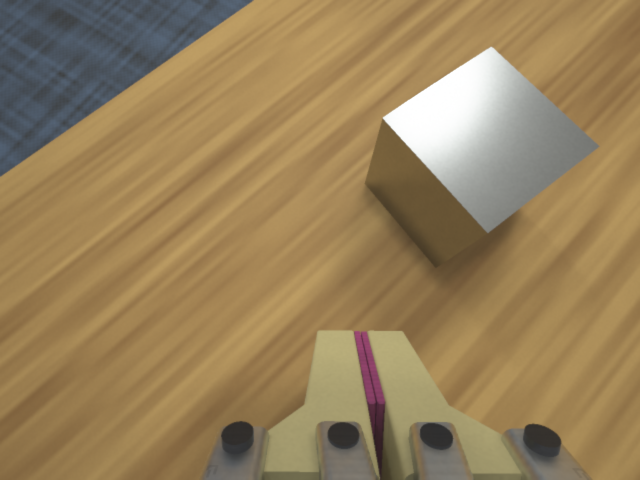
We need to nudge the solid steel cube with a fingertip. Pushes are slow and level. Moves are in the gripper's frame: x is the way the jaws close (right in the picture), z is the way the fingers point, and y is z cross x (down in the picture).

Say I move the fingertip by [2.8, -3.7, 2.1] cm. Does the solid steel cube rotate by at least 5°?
Yes

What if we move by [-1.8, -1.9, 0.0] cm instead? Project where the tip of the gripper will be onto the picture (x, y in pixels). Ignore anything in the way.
[286, 298]
